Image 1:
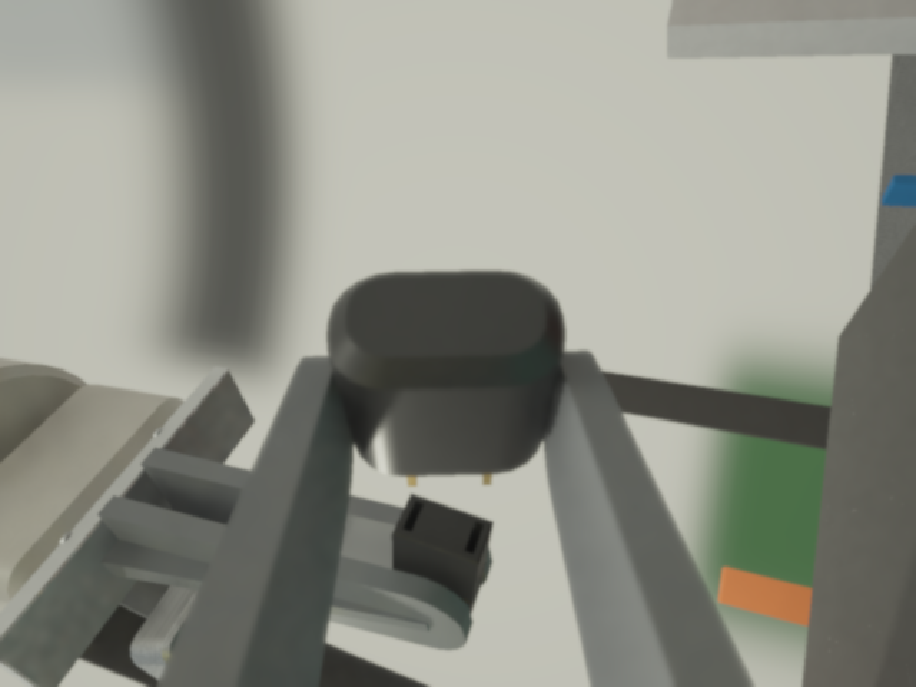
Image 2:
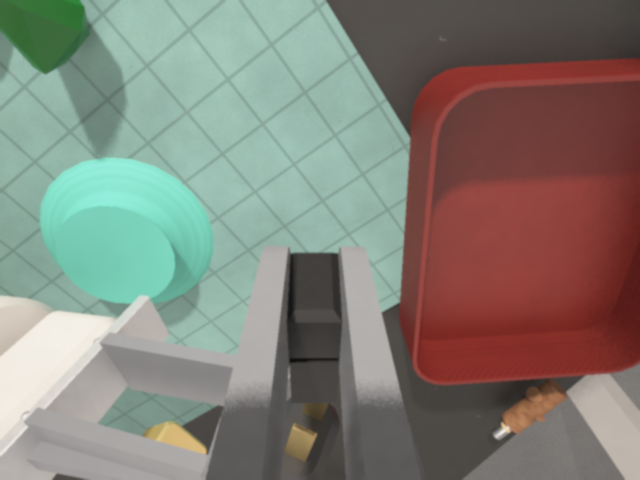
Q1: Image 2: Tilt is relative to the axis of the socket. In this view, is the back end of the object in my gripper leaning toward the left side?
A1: Yes
